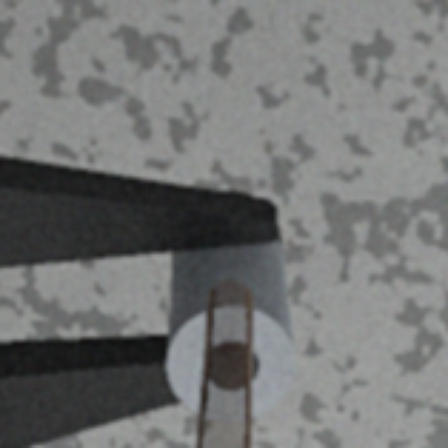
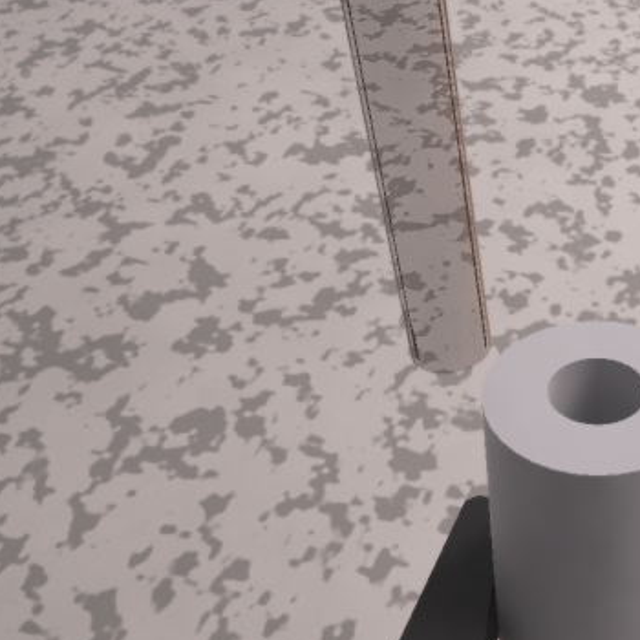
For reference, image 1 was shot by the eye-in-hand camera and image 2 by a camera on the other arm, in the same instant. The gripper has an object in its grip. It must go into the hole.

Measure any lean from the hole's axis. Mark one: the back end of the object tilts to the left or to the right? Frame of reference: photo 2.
left
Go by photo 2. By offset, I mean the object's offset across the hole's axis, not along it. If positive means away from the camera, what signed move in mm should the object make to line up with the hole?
-1.7 mm
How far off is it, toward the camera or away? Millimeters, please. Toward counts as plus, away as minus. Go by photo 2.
-1.7 mm
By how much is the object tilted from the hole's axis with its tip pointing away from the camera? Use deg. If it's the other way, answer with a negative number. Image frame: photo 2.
1
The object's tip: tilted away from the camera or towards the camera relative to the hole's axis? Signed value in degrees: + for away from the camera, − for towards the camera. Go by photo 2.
1
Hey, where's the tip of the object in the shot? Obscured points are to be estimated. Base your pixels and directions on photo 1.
[230, 302]
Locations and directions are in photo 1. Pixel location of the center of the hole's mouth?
[231, 366]
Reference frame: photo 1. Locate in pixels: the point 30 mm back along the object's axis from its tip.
[225, 416]
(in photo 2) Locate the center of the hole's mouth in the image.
[597, 389]
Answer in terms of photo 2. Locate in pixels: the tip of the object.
[451, 346]
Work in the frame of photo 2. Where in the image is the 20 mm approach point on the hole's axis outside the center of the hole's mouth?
[601, 131]
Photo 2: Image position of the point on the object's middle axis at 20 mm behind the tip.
[406, 77]
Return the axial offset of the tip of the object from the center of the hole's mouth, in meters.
0.0032 m
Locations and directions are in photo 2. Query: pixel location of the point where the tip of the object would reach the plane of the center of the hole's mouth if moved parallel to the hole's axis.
[454, 381]
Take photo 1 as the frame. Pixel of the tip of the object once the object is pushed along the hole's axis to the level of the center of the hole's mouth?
[229, 290]
